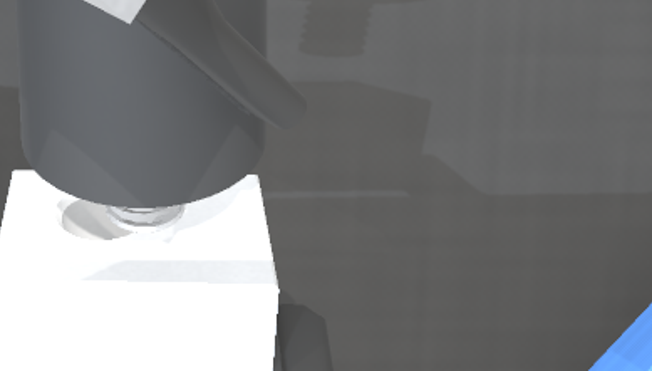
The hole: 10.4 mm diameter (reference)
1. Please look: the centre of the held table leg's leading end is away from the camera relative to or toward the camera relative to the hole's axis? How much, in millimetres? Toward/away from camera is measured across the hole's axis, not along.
10 mm toward
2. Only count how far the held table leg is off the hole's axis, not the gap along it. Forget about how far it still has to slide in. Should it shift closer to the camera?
No
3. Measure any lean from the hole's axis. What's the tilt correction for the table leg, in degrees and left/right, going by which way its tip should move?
2° left
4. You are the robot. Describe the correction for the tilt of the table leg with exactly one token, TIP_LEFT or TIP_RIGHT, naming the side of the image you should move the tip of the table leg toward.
TIP_LEFT
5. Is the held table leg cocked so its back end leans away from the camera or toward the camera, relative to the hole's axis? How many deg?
3° toward
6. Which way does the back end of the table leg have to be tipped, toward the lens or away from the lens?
Away from the lens
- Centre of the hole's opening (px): (100,212)
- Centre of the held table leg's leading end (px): (144,208)
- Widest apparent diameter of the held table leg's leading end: 79 px
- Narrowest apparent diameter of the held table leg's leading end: 50 px
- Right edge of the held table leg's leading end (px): (184,207)
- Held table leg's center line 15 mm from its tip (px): (142,102)
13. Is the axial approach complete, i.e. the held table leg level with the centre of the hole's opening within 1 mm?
No
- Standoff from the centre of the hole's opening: 8 mm
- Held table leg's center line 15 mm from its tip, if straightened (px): (147,98)
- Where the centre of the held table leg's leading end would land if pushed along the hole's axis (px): (143,262)
